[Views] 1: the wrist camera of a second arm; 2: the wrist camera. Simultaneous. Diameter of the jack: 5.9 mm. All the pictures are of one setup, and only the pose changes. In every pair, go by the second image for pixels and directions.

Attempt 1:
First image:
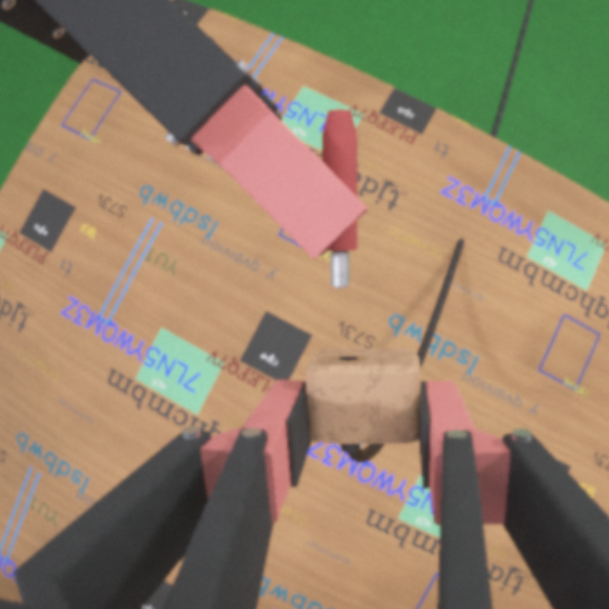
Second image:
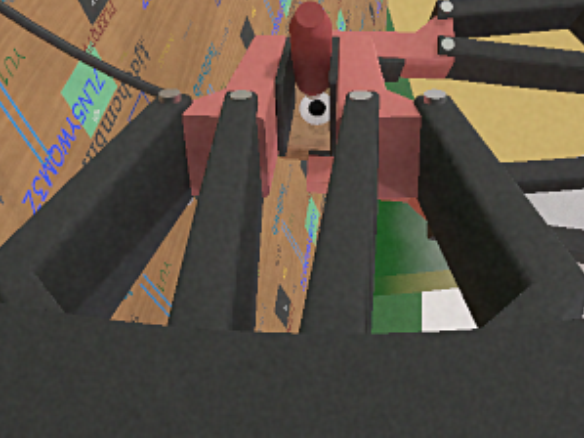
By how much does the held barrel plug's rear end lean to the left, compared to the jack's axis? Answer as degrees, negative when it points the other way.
-2

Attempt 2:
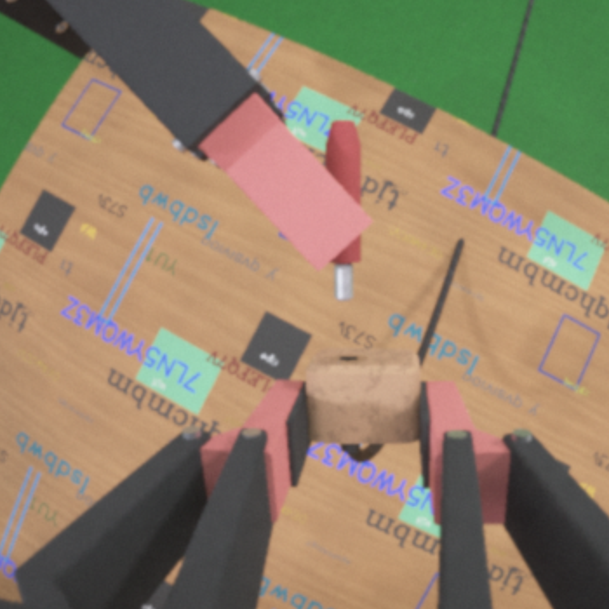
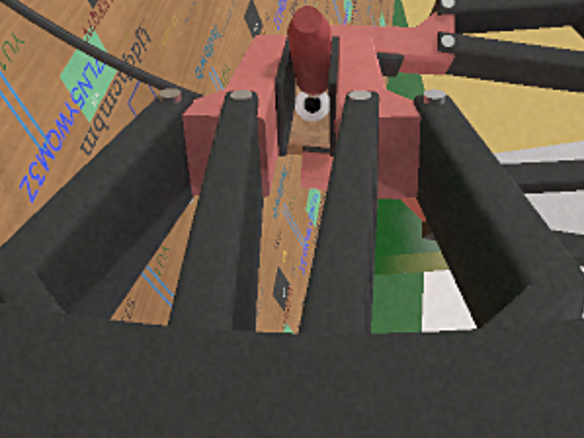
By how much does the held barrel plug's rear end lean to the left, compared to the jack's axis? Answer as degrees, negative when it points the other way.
-1

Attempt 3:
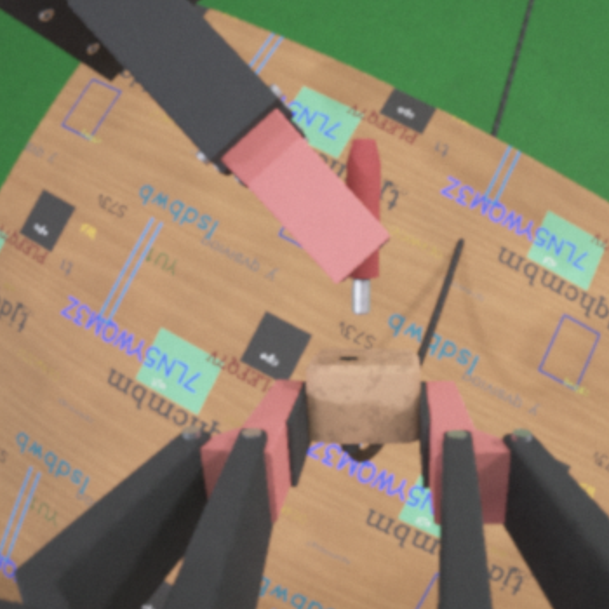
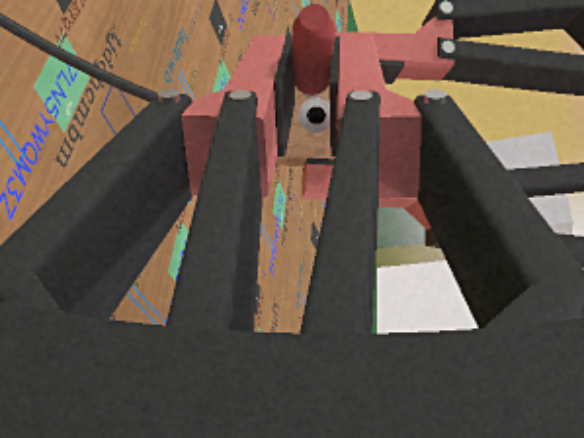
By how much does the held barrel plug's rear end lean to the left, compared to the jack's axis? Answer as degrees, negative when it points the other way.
0
